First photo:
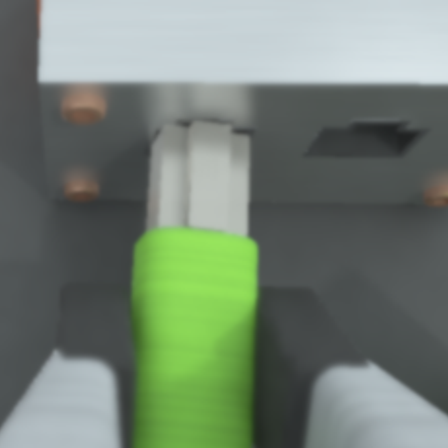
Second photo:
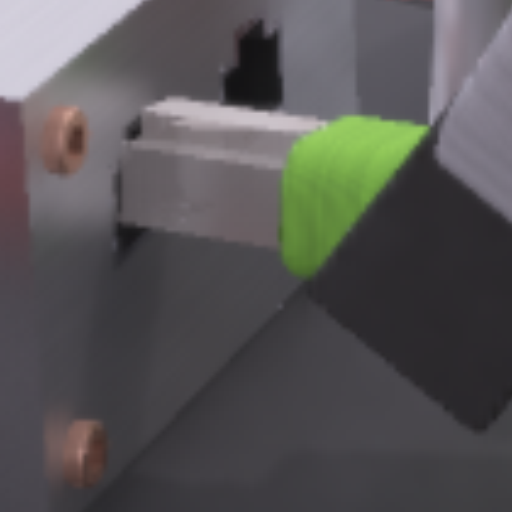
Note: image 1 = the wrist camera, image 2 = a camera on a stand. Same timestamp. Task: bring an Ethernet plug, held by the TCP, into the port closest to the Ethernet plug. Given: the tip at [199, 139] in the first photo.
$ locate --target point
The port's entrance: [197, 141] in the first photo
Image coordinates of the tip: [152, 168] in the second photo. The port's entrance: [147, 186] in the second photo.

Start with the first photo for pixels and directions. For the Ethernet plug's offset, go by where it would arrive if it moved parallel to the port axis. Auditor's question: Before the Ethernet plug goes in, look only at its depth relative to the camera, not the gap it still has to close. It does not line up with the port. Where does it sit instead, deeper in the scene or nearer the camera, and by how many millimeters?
Nearer the camera, 2 mm
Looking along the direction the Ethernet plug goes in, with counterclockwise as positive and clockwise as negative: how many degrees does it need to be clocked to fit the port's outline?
9°
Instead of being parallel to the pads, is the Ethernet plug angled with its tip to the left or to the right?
Right
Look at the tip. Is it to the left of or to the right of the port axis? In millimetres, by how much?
0 mm
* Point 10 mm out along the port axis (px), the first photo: [199, 208]
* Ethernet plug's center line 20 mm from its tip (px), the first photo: [193, 279]
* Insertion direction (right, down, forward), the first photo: [0.04, -0.96, 0.27]
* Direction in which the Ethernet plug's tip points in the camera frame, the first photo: [0.10, -0.96, 0.26]
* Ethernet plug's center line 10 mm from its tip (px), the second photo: [261, 185]
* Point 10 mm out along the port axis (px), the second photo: [259, 200]
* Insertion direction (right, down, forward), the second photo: [-0.92, -0.11, 0.38]
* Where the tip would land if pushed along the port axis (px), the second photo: [146, 167]
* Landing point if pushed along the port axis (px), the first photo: [199, 135]
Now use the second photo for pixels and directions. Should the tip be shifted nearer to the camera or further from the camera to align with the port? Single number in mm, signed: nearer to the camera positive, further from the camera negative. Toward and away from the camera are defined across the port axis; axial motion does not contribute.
-1
